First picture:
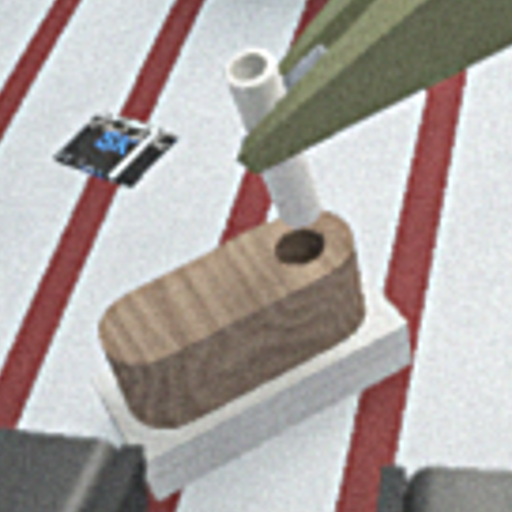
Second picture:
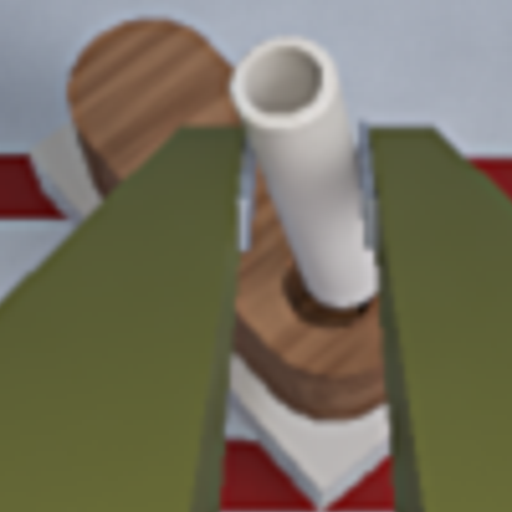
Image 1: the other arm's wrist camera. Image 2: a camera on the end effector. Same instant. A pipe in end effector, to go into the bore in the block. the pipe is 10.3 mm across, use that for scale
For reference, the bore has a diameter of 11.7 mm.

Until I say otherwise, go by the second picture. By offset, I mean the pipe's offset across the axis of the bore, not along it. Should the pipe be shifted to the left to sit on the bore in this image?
Yes
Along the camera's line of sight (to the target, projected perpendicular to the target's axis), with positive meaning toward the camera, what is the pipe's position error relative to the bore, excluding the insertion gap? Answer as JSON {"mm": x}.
{"mm": 1.4}
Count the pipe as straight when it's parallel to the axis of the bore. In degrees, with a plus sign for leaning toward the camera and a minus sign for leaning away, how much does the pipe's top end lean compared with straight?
-2°
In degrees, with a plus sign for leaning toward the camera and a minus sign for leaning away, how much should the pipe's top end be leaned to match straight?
+2°
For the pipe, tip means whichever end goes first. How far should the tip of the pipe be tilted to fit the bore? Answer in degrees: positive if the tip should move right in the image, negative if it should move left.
-9°
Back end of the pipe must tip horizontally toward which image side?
Right
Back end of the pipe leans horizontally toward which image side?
Left
